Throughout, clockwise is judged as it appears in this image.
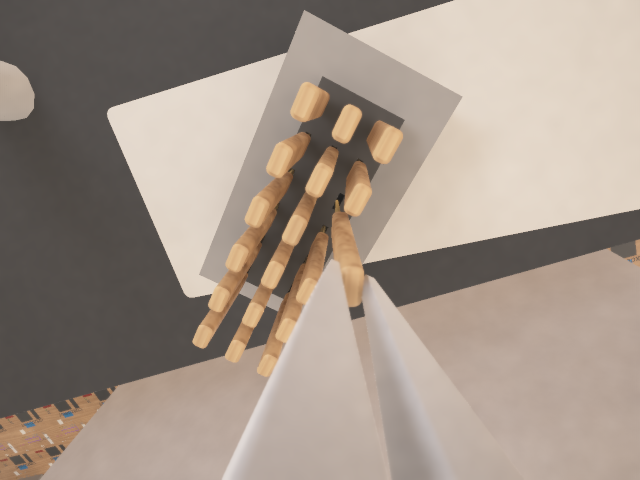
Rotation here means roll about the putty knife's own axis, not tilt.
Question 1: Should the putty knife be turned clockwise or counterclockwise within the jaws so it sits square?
clockwise
